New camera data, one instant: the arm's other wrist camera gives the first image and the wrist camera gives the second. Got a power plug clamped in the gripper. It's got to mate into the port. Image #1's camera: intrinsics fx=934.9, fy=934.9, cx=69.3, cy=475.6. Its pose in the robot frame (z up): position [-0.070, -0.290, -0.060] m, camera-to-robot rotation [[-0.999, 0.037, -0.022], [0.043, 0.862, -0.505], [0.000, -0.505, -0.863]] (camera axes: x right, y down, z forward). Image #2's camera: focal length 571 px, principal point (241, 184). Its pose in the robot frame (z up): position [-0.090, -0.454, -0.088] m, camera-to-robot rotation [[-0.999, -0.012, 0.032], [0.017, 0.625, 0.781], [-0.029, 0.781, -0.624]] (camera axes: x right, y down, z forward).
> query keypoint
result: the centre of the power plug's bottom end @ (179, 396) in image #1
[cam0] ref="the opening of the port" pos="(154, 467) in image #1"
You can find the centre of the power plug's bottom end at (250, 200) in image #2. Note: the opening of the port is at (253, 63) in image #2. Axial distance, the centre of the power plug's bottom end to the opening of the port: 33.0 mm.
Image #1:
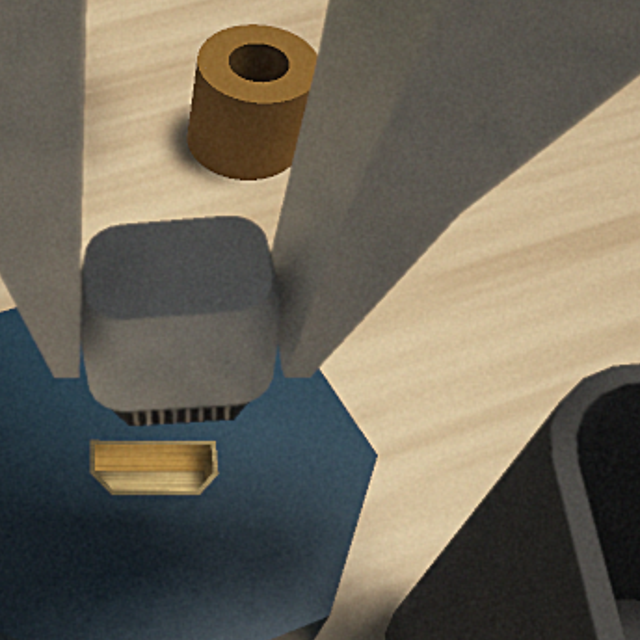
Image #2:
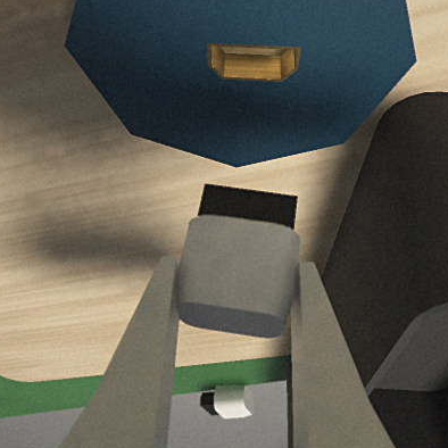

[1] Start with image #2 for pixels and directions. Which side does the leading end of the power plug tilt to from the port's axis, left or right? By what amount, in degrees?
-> Right, 7 deg

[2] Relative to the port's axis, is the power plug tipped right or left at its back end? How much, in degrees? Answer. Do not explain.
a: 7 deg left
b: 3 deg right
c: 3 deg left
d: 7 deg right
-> a

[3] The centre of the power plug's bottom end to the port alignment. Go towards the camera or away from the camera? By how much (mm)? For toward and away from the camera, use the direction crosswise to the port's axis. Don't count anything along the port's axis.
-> Towards, 8.9 mm

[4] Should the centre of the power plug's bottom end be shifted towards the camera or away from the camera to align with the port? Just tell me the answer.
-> Towards

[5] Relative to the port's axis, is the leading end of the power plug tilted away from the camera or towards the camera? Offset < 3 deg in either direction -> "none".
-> Towards
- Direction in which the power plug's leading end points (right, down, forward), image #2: [0.15, -0.82, 0.56]
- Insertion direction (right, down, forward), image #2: [0.03, -0.78, 0.62]
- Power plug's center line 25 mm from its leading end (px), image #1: (176, 275)
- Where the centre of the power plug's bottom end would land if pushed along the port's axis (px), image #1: (158, 515)
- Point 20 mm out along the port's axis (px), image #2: (251, 125)
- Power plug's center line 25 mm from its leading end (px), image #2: (231, 313)
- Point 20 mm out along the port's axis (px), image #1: (164, 397)
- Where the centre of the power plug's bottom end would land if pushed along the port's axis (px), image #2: (253, 92)
